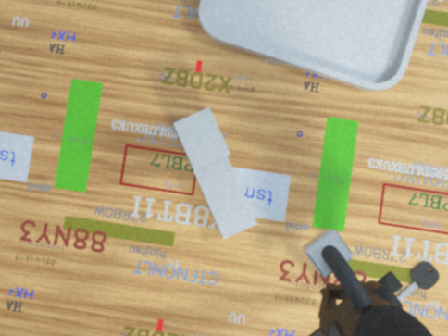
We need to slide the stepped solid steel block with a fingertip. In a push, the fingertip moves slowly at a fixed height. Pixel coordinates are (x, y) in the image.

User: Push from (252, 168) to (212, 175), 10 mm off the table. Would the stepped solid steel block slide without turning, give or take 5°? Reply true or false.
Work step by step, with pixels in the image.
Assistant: In the image, it goes mostly left.
The center of mass is at (207, 155).
The push's line passes below the center of mass.
Pushing left, below the center of mass, turns it clockwise.
Answer: false
